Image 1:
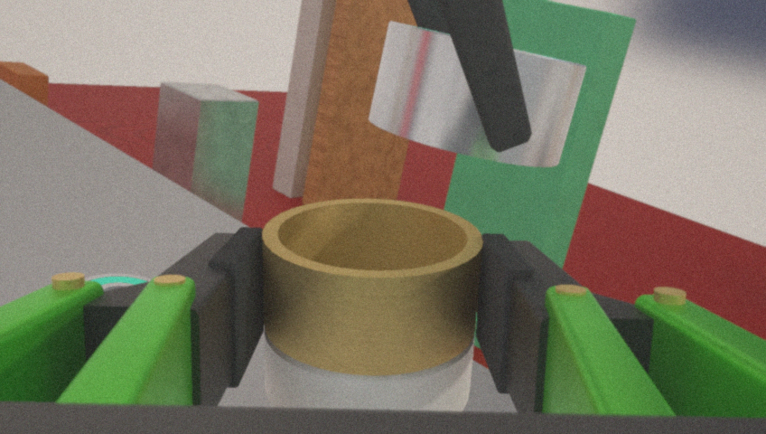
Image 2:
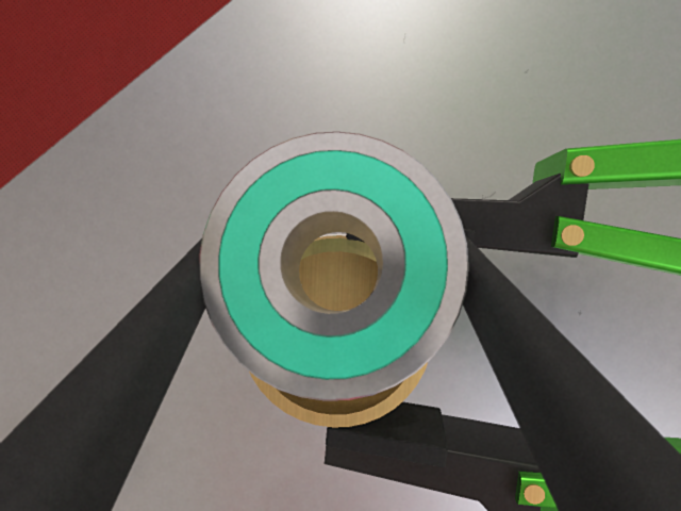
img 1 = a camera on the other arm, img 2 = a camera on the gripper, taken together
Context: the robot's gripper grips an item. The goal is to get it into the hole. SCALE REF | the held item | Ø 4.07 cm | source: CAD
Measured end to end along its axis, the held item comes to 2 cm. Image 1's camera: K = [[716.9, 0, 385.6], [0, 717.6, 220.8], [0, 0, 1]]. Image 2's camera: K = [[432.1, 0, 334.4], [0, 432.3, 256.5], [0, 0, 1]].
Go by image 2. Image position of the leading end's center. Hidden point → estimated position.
(338, 271)
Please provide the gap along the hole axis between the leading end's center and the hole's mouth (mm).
21
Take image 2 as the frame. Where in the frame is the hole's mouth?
(336, 334)
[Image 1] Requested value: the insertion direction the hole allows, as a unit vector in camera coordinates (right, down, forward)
[-0.04, 0.94, 0.34]
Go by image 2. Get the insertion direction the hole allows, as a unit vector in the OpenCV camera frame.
[0.01, -0.08, 1.00]
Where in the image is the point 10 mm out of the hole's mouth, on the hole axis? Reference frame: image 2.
(335, 346)
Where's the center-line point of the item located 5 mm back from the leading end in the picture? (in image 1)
(468, 115)
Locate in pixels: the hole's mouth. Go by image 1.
(373, 232)
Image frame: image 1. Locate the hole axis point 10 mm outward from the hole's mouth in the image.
(374, 188)
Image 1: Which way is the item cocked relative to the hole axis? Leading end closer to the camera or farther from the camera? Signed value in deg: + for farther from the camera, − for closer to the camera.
-4
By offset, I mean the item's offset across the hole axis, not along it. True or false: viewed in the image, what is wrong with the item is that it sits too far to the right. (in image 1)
True
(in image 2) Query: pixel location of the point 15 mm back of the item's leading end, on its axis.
(333, 264)
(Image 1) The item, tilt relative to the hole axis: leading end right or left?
Left
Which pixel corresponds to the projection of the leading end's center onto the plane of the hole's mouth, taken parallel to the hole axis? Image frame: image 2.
(338, 261)
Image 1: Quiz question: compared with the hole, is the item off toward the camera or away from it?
Away from it
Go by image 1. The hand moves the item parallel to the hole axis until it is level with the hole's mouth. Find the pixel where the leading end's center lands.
(455, 233)
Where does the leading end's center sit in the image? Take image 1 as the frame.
(462, 139)
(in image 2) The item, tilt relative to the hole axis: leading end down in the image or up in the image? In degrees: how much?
11° down
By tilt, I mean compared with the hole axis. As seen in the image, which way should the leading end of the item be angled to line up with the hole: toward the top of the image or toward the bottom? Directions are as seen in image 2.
top
